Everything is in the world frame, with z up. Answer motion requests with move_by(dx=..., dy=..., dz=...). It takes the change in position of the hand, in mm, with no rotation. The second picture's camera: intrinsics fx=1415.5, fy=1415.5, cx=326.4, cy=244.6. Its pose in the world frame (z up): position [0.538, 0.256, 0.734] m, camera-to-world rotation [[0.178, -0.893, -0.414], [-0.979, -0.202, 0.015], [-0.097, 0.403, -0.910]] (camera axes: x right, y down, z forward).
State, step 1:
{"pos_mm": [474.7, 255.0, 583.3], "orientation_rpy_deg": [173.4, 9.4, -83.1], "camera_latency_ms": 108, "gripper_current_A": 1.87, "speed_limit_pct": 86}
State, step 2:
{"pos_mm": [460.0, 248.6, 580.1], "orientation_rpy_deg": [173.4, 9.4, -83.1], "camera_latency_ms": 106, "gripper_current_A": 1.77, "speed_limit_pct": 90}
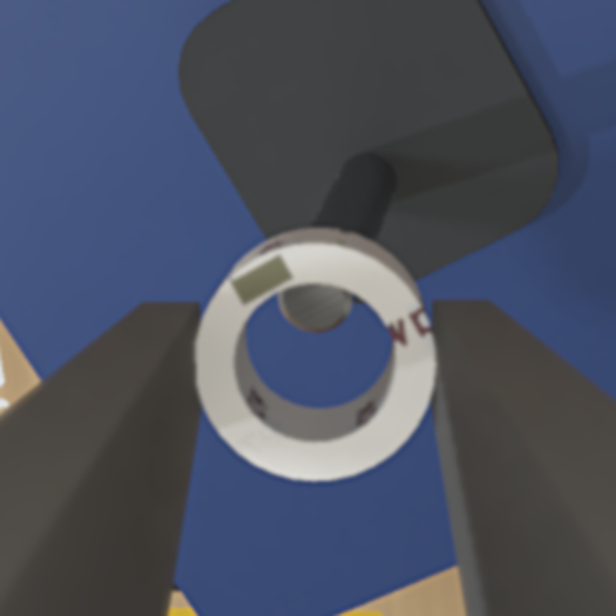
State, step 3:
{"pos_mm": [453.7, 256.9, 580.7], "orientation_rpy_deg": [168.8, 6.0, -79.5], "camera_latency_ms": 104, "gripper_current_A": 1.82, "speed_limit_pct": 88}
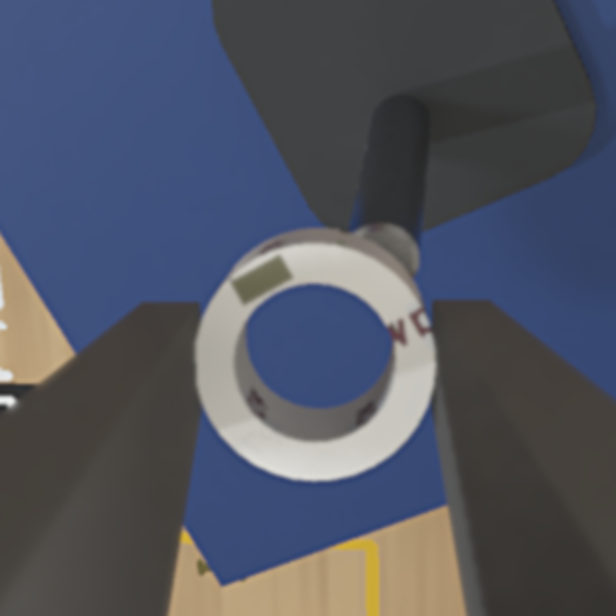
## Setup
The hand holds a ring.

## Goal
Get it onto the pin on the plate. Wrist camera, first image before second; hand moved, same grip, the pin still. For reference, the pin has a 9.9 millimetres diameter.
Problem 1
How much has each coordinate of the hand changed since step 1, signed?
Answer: [-21.0, 1.9, -2.6]
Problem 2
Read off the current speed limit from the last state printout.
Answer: 88%
